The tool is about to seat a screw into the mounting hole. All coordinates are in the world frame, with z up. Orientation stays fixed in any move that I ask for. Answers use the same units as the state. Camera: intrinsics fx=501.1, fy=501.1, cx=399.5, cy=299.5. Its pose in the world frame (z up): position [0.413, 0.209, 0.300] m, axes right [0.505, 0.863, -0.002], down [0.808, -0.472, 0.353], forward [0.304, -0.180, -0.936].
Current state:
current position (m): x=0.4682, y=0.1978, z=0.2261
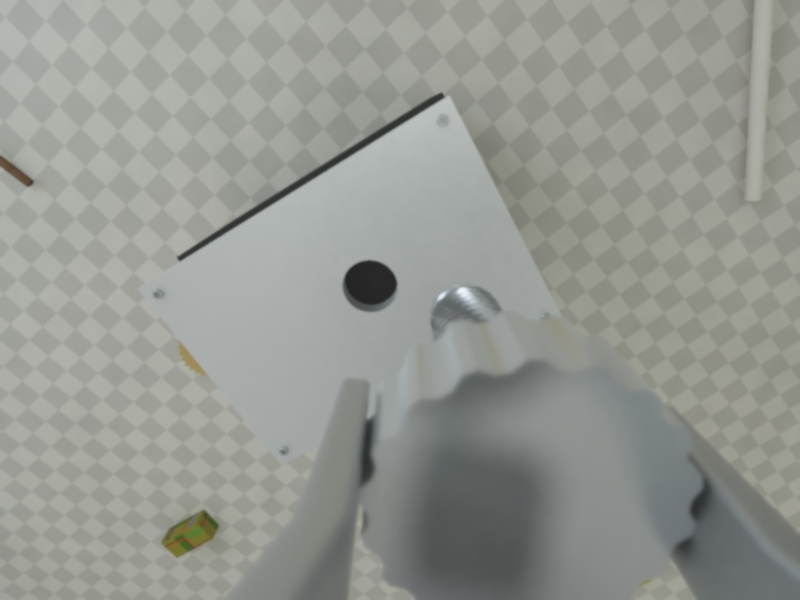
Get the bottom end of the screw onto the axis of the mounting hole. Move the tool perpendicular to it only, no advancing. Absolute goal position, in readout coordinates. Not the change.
x=0.4594, y=0.1691, z=0.2261
